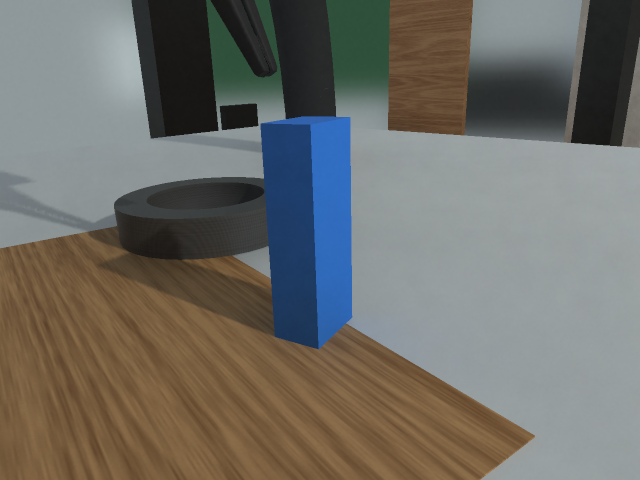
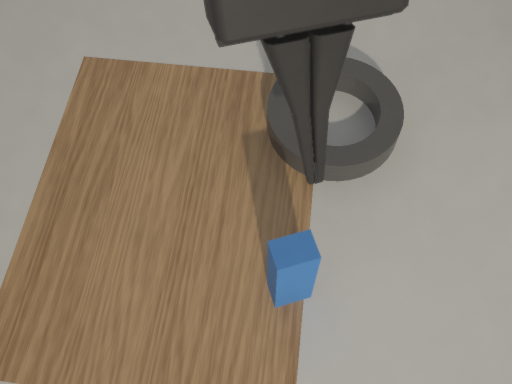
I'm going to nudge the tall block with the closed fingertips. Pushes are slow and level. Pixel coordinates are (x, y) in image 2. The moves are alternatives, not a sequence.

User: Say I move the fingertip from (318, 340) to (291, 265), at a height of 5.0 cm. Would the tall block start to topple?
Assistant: Yes

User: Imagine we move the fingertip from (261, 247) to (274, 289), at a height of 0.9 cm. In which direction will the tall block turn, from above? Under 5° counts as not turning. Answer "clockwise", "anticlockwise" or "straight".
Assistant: anticlockwise

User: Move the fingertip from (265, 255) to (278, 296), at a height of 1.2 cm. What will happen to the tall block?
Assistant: It slides, and turns counterclockwise by about 50° (seen from above).

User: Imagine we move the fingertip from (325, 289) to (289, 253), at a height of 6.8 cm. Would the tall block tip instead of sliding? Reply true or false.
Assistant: true

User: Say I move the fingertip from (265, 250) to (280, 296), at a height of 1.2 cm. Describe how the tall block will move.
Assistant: It slides, and turns counterclockwise by about 50° (seen from above).

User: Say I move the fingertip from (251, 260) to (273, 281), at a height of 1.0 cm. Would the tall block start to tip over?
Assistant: No

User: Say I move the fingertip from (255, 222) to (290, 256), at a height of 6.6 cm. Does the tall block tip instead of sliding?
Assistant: Yes.

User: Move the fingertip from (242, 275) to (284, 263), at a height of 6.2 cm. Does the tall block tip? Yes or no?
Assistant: Yes
